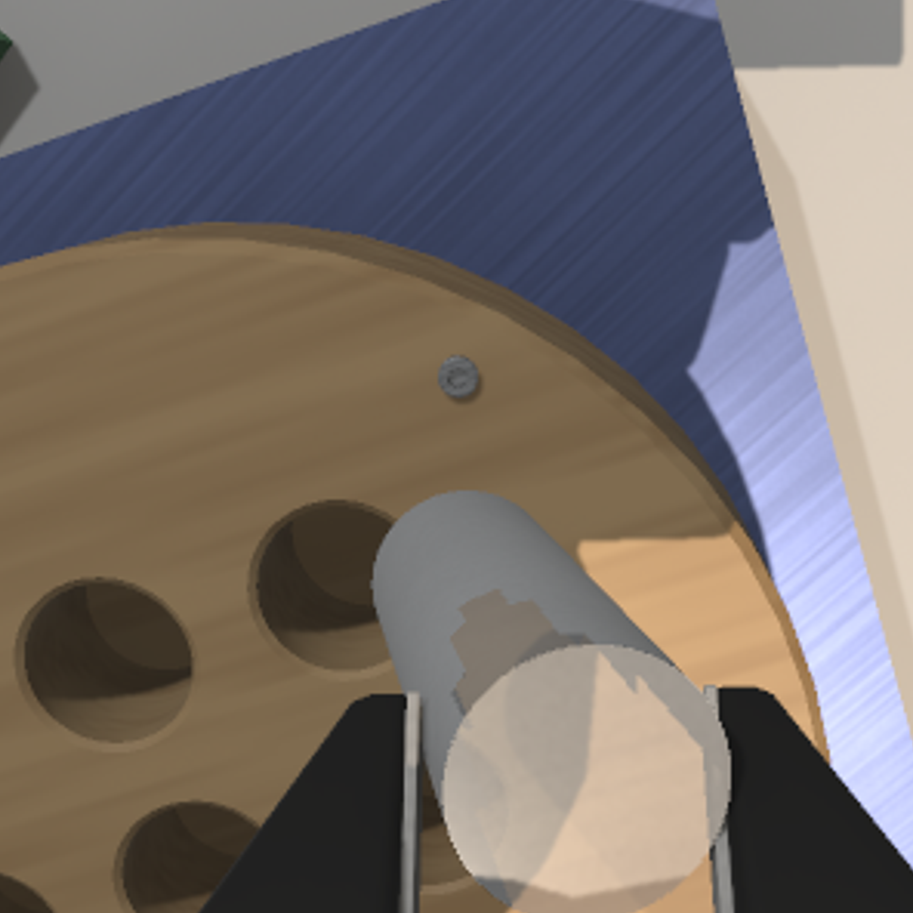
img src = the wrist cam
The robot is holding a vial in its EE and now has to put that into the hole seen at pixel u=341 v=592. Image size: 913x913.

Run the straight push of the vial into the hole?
No. Swing the vial's rear end 8.3° left and 6.5° away from the camera, pivoting on its tip. Shift the vial 11.9 mm left and 12.0 mm away from the camera. Then guide it straight in.
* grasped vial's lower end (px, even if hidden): (465, 581)
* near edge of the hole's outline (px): (366, 512)
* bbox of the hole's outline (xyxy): [255, 508, 427, 673]
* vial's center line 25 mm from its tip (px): (502, 643)
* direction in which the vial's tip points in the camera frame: [-0.17, -0.28, 0.95]
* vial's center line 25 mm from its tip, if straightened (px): (450, 662)
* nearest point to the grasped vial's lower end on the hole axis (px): (314, 654)
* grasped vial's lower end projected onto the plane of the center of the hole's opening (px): (474, 527)
